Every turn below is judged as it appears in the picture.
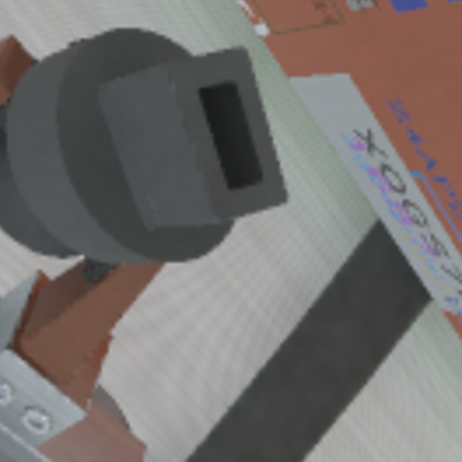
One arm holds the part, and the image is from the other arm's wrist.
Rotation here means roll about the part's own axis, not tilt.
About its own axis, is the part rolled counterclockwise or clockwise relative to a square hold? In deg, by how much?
29.8° clockwise
